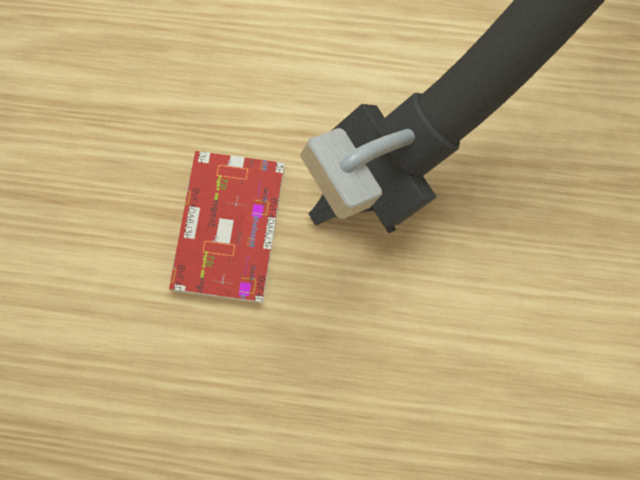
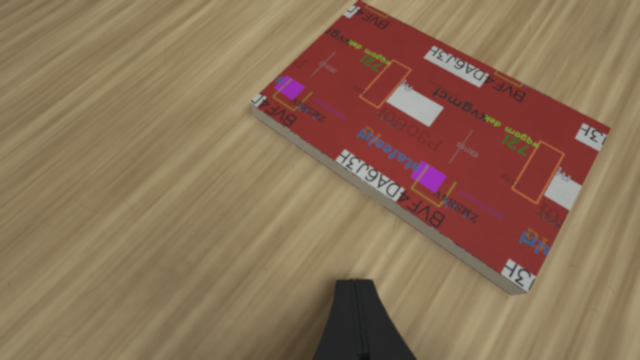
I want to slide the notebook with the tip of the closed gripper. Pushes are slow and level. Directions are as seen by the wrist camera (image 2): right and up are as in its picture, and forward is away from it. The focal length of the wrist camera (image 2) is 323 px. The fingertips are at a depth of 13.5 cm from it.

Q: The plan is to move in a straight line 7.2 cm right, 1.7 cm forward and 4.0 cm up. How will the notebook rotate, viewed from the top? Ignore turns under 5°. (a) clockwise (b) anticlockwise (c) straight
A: b
